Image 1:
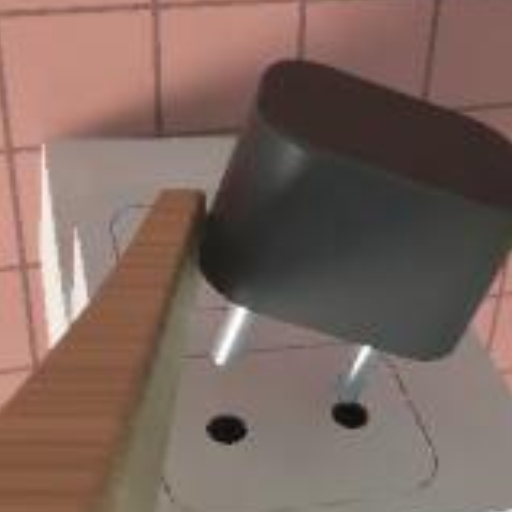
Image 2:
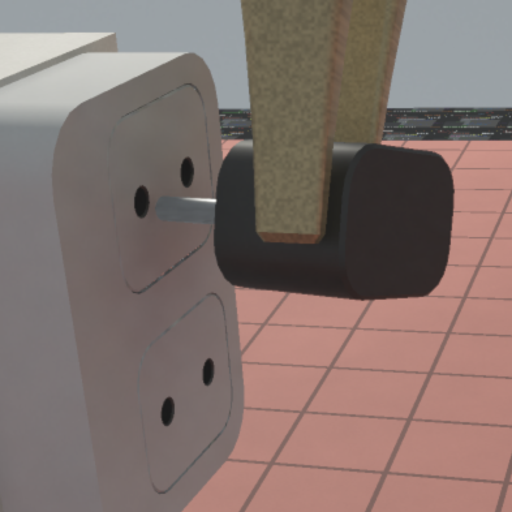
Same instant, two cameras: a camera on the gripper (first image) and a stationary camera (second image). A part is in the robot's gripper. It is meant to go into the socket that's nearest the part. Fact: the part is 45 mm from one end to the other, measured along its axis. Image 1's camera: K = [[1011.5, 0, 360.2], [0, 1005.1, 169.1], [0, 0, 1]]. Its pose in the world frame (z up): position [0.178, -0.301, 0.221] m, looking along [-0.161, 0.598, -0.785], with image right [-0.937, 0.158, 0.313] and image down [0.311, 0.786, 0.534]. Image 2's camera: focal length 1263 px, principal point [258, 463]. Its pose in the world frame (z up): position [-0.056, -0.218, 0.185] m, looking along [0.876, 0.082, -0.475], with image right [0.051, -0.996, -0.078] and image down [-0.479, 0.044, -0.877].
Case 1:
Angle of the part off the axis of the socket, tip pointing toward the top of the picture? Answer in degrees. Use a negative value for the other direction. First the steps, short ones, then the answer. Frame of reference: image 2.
Tip at [193, 209]
30 mm back along its center line: [329, 219]
If it were straight, that would be at [344, 217]
The difference has a component of 2.1 px toward the bottom of the picture
At about 5.78 px/mm, that's 2.1 / 5.78 = 0.4 mm
Its back end leans asin(0.4 / 30) = 1° that way, so its tip points toward the top of the picture
Answer: 1
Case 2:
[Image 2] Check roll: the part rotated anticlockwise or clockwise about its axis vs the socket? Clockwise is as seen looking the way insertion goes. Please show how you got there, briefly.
Across its tip, its midline runs from [192, 221] to [193, 198]
Matched to the socket, that would run from [195, 220] to [191, 198]
So it's rolled about 18° clockwise
Answer: Clockwise
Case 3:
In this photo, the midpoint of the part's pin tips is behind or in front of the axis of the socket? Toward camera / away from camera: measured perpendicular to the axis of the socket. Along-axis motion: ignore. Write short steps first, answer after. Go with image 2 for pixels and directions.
Image 2: tip at [193, 209], socket at [165, 186]
Image 1: tip at [285, 375], socket at [289, 421]
Let g be the gap along the axis, d the offset away from image 2's camera, and s the offset downward in image 2
s ≈ 4.0 mm
In image 2 it looks 5.4 mm out along the axis: 0.89 g + 0.46 d = 5.4
In image 1 it looks -2.0 mm across the axis (right is positive): -1.0 d - 0.08 s = -2.0
Solving: g = 5.2 mm, d = 1.7 mm
Answer: Behind
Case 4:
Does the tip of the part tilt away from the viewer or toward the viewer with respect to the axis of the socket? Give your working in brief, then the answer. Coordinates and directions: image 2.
If it were straight, the part would be seen about 64° from end-on
It's seen about 52° from end-on
Its back end leans 64 - 52 = 12° toward the viewer, so its tip points away from the viewer
Answer: Away
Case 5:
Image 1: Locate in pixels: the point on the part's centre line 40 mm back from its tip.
[388, 160]
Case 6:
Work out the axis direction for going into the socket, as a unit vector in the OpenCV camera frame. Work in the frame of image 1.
[-0.17, 0.84, 0.51]
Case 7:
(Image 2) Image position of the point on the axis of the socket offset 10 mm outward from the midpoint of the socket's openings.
[213, 188]
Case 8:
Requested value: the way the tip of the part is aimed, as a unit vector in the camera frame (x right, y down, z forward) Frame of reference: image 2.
[-0.82, -0.17, 0.55]
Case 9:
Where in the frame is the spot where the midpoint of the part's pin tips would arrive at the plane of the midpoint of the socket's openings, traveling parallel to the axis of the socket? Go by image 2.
[168, 208]
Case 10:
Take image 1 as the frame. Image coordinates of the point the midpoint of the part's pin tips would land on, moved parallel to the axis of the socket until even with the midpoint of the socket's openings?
[280, 401]
